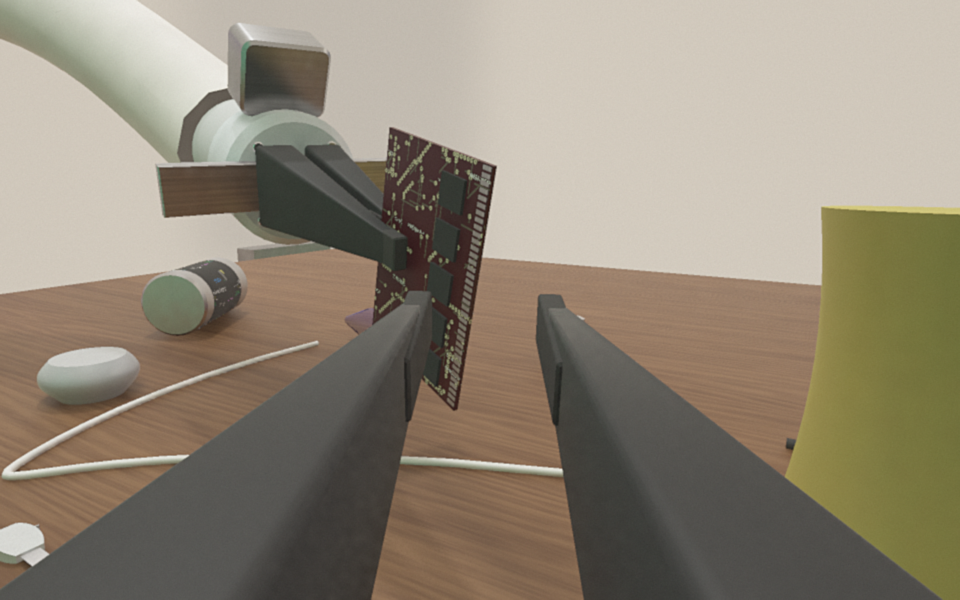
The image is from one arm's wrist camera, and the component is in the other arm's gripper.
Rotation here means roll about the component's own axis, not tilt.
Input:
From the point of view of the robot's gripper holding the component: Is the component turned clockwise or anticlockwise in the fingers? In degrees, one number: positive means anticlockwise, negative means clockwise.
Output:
3.4
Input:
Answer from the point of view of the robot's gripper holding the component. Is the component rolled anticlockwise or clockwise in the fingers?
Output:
anticlockwise
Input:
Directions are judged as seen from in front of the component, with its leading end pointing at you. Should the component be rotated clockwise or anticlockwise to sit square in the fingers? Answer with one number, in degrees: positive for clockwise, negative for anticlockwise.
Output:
-3.4
